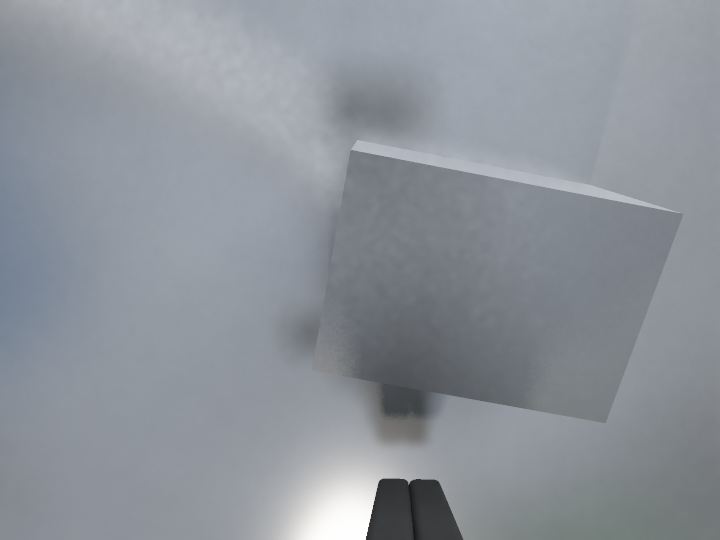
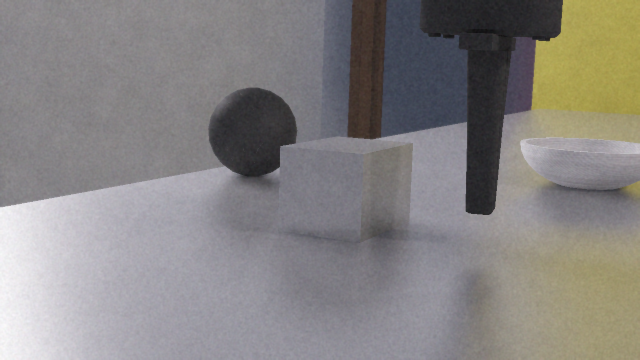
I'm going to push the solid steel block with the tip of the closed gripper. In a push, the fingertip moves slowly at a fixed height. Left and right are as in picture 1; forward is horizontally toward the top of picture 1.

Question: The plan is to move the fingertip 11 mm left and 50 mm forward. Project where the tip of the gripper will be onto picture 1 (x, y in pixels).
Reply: (362, 301)

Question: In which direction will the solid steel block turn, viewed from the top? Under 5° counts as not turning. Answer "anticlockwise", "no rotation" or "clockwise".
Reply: clockwise
